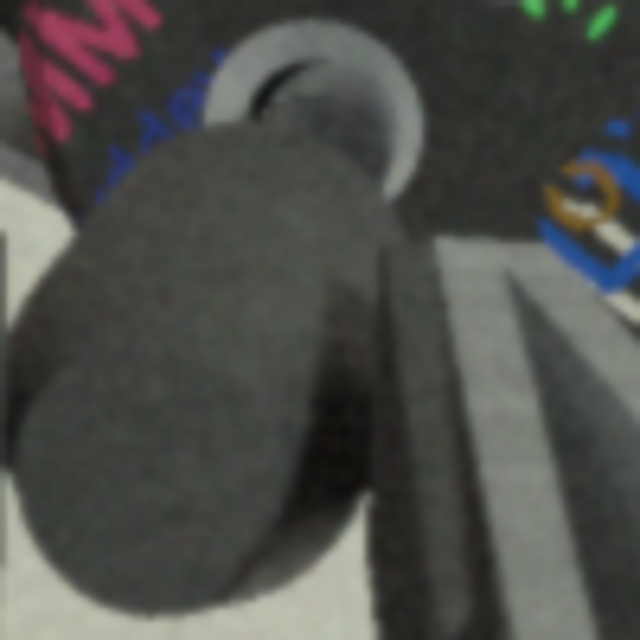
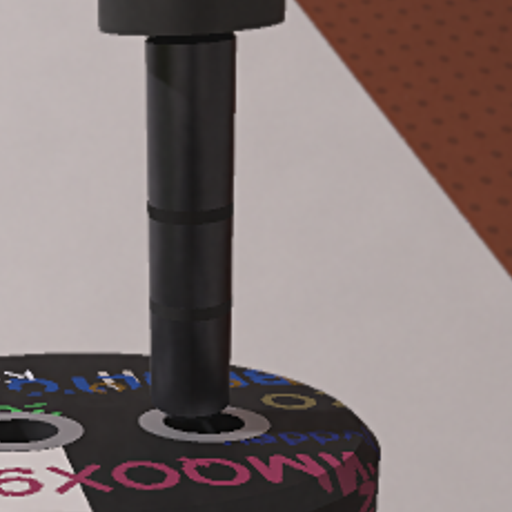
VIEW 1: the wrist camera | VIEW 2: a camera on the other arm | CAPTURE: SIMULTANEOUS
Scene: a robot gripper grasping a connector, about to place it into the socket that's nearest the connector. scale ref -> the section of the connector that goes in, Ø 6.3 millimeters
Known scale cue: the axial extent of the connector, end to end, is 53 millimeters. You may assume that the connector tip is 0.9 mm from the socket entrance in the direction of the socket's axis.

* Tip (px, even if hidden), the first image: (336, 126)
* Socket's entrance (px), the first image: (313, 124)
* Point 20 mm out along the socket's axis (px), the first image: (302, 302)
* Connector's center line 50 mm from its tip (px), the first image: (161, 454)
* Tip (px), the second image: (190, 409)
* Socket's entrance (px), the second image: (203, 422)
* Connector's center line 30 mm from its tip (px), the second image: (190, 24)
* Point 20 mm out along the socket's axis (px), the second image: (210, 172)
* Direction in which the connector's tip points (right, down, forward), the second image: [0.07, 0.92, 0.40]
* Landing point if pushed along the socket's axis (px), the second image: (190, 420)
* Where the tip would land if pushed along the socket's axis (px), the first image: (336, 118)

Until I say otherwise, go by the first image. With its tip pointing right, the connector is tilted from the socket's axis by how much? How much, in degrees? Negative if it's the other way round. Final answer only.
6

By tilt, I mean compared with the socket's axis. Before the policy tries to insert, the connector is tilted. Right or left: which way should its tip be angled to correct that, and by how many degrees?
Left, 6 degrees

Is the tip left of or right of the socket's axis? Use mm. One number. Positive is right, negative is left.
1.1

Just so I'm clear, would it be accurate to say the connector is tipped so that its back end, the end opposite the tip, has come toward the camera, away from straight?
Yes

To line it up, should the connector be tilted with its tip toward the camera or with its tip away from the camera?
Tilt it 9° with its tip toward the camera.
